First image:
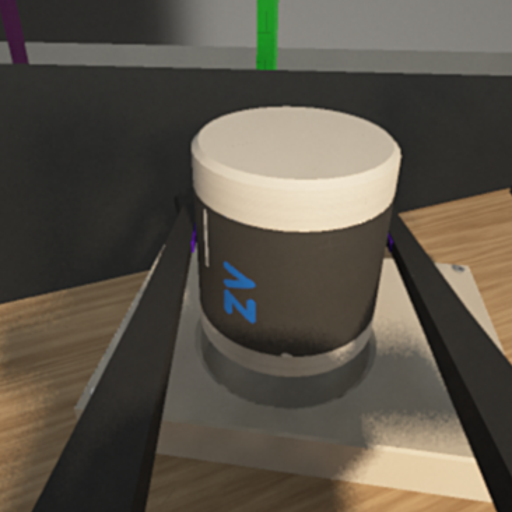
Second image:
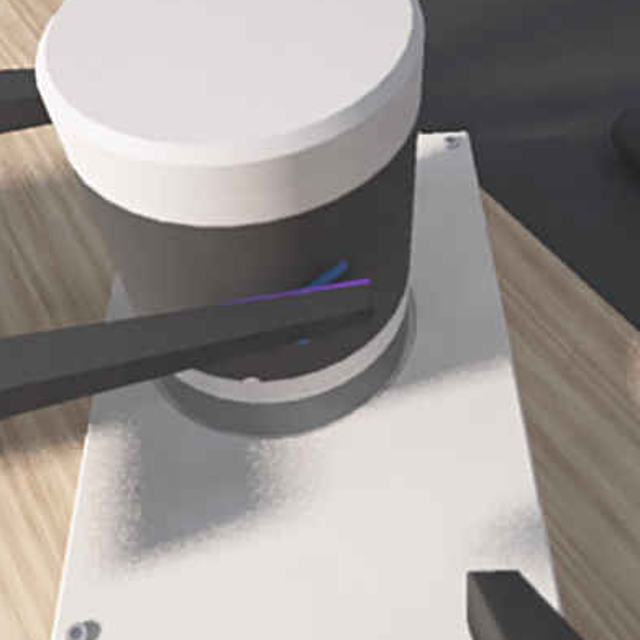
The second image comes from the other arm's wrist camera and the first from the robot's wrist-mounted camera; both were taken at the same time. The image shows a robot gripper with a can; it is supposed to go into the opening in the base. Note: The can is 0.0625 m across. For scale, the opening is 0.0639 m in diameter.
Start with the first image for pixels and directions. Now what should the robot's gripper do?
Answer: It's lined up and straight, so guide it straight in.
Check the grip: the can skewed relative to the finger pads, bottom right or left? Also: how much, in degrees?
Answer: 0.6° left
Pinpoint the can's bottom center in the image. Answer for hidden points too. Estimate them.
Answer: [285, 312]
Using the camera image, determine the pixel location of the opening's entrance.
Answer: [284, 331]
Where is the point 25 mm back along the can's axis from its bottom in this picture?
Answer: [288, 256]
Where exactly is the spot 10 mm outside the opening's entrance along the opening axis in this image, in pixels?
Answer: [285, 311]
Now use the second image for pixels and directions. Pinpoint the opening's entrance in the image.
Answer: [276, 315]
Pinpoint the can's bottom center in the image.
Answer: [273, 291]
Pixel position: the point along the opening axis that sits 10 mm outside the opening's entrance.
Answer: [272, 289]
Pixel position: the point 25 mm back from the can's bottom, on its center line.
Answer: [260, 216]
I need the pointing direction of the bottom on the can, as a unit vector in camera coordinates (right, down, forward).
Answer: [0.06, 0.56, 0.82]
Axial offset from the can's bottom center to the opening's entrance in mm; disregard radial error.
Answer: 9.4 mm
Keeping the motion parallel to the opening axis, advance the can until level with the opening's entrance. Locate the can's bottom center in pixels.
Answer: [277, 315]
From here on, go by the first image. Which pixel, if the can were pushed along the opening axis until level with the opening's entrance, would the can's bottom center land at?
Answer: [284, 331]
